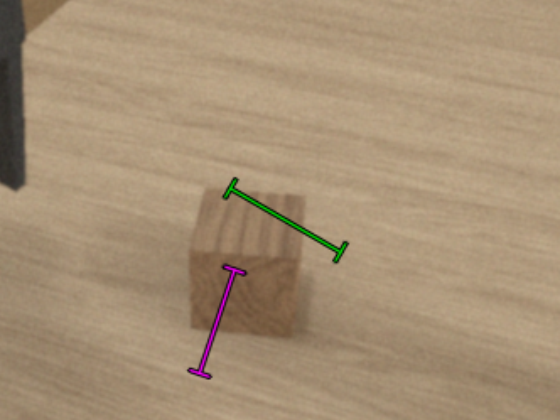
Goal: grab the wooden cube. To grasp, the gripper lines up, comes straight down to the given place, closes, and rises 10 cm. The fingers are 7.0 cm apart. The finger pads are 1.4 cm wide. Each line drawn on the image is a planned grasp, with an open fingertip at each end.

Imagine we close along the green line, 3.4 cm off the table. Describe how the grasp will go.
It slips out as the fingers close.
